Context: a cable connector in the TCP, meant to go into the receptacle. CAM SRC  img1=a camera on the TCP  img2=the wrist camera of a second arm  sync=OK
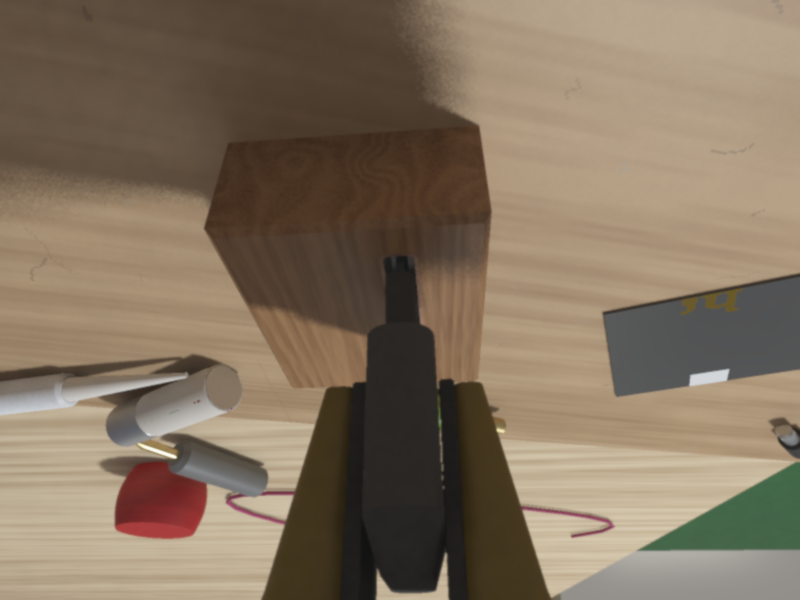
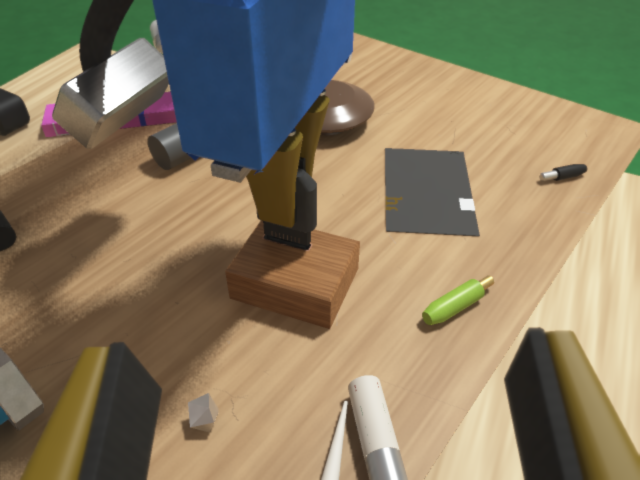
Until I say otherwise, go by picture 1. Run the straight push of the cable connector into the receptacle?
Yes. It's lined up and straight, so guide it straight in.
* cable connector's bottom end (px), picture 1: (405,313)
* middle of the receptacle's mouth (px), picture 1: (404,300)
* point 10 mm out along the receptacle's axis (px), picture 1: (404,349)
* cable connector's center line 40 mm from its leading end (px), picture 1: (409,562)
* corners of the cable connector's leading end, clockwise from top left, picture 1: (385,271), (413,270), (421,347), (398,348)
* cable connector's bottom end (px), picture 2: (287,237)
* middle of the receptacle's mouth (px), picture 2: (287,241)
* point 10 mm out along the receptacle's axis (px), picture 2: (286,226)
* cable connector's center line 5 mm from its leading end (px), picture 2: (287,230)
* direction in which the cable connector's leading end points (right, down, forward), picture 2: [-0.01, 0.73, 0.68]
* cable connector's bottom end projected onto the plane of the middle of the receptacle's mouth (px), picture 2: (287,241)
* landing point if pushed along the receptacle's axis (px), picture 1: (404,301)
